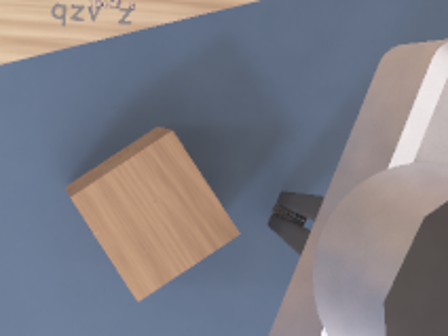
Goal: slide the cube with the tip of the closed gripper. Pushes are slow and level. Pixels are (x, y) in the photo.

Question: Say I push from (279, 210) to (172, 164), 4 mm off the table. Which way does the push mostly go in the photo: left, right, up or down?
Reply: left

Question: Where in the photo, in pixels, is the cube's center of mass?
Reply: (148, 209)

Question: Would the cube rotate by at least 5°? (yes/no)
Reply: yes
